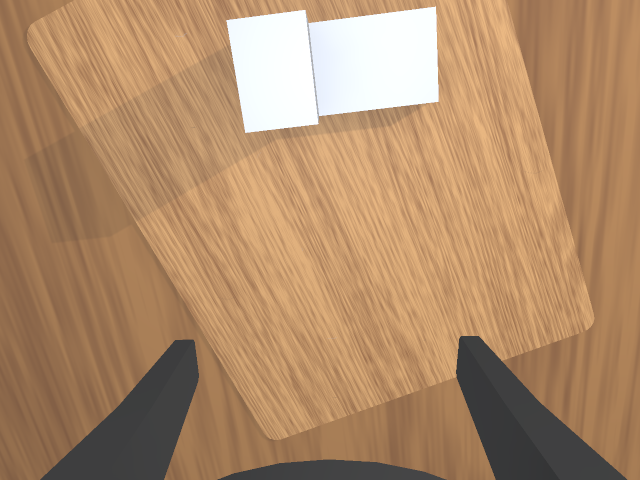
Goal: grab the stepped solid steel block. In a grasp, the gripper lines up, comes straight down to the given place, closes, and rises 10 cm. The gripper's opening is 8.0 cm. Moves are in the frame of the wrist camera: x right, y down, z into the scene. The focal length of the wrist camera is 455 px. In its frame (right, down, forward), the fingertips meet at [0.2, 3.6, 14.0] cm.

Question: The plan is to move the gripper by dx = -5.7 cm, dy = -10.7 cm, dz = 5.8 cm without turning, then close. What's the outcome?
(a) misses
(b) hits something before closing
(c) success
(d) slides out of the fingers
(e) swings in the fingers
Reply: b

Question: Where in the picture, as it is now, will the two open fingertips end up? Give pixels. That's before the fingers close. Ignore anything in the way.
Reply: [102, 79] and [285, 75]
